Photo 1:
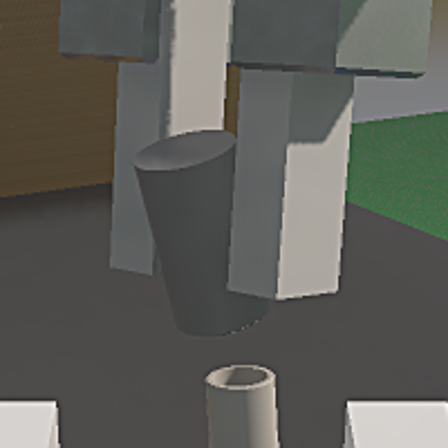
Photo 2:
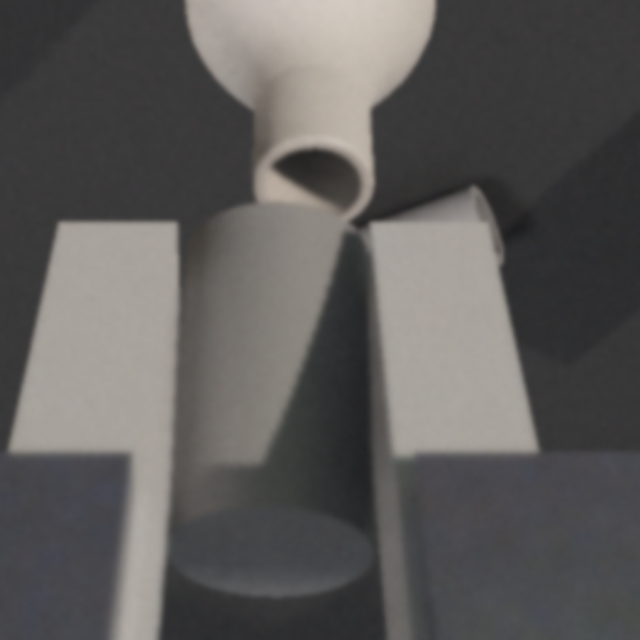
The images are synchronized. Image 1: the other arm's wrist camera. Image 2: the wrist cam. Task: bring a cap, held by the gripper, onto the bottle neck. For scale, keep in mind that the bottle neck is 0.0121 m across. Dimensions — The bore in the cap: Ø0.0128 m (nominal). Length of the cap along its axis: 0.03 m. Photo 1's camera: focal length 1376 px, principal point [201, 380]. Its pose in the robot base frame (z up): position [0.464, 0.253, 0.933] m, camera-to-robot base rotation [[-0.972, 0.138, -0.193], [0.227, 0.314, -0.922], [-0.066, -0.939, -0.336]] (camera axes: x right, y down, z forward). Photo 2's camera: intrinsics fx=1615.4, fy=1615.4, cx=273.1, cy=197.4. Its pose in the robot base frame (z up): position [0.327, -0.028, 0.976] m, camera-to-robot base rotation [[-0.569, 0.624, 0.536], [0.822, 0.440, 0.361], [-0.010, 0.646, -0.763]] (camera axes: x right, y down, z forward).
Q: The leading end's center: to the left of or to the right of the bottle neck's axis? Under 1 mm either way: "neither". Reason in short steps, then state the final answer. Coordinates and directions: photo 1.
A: Leading end at [223, 313], bottle neck at [239, 376]
Gap along the axis ≈ 10.9 mm
Pushed straight on, it lands at [226, 372]
Its miss has a component of 12.5 px to the left
Scale that way ≈ 5.7 px/mm
Offset = 12.5 / 5.7 = 2.2 mm
Answer: Left

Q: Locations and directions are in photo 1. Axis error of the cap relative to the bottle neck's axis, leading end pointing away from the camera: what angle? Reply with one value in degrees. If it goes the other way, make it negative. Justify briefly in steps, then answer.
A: If it were straight, the cap would be seen about 73° from end-on
It's seen about 65° from end-on
Its rear end leans 73 - 65 = 8° nearer to the camera, so its leading end points further from the camera
Answer: 8

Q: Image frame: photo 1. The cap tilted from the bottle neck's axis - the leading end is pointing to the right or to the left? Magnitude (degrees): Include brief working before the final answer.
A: Leading end at [223, 313]
30 mm back along its center line: [184, 152]
If it were straight, that would be at [212, 141]
The difference has a component of 27.6 px to the left
At about 6.05 px/mm, that's 27.6 / 6.05 = 4.6 mm
Its rear end leans asin(4.6 / 30) = 9° that way, so its leading end points to the right
Answer: Right, 9 deg

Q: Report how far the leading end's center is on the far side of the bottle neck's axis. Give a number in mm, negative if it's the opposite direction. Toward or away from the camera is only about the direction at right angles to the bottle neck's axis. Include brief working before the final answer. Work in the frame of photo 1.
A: Photo 1: leading end at [223, 313], bottle neck at [239, 376]
Photo 2: leading end at [277, 255], bottle neck at [312, 185]
Let g be the gap along the axis, d the offset away from photo 1's camera, and s the offset to the right in photo 1
s ≈ -2.2 mm
In photo 1 it looks 11.2 mm out along the axis: 0.94 g + 0.34 d = 11.2
In photo 2 it looks 6.5 mm out along the axis: 0.64 g - 0.58 d - 0.5 s = 6.5
Solving: g = 10.9 mm, d = 2.7 mm
Answer: 2.7
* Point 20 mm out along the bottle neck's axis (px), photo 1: [233, 266]
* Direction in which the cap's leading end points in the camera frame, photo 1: [0.22, 0.86, 0.47]
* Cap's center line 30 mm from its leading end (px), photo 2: [269, 549]
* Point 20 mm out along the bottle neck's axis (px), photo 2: [314, 327]
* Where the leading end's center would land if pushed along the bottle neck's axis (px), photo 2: [278, 181]
